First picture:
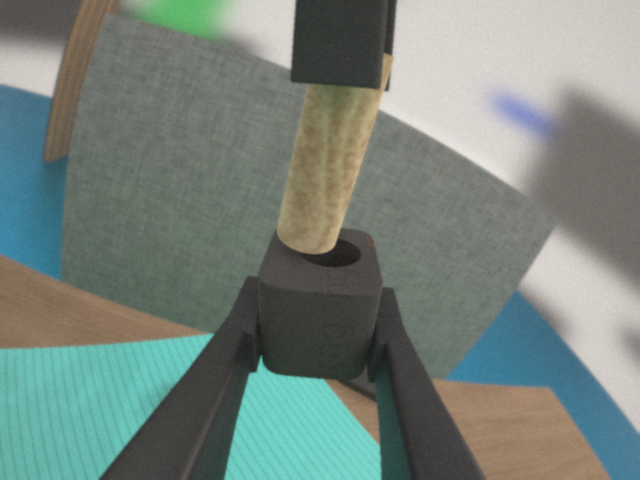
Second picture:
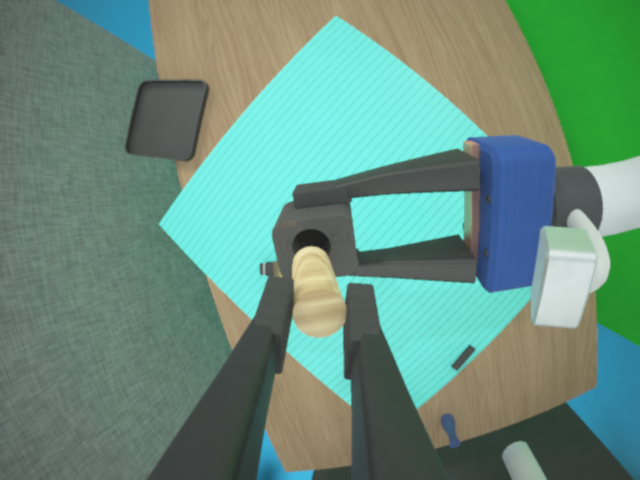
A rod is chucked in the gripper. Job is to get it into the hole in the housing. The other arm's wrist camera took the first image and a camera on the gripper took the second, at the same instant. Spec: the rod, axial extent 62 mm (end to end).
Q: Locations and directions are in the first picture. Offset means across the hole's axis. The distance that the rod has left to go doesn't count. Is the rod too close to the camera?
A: No.
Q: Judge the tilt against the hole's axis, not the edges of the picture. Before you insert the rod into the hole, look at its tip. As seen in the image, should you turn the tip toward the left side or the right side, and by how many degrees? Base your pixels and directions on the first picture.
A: The right side, 10 degrees
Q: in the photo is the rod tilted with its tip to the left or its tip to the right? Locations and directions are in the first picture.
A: left
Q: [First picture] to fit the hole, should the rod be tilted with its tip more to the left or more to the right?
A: right
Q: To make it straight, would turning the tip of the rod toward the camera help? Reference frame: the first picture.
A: Yes
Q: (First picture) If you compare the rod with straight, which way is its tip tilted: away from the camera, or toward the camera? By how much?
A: Away from the camera, 9 degrees
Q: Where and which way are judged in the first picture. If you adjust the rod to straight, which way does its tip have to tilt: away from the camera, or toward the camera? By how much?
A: Toward the camera, 9 degrees
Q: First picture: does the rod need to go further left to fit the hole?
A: no
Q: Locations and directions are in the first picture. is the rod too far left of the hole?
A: yes
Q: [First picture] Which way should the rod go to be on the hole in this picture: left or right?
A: right
